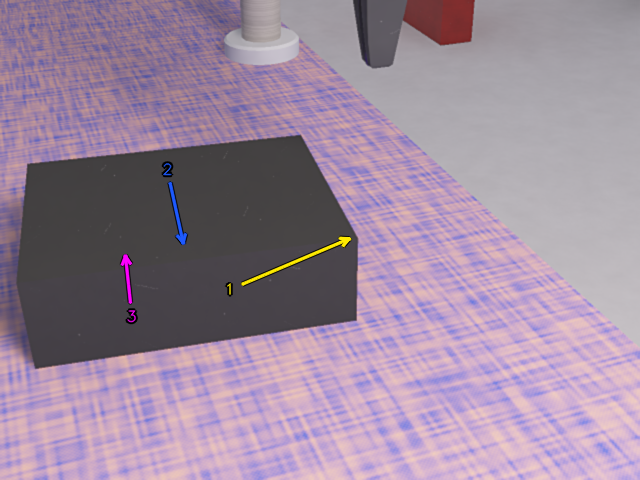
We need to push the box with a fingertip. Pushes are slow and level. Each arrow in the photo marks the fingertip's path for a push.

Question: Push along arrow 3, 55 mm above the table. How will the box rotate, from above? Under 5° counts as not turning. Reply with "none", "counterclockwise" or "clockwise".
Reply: clockwise
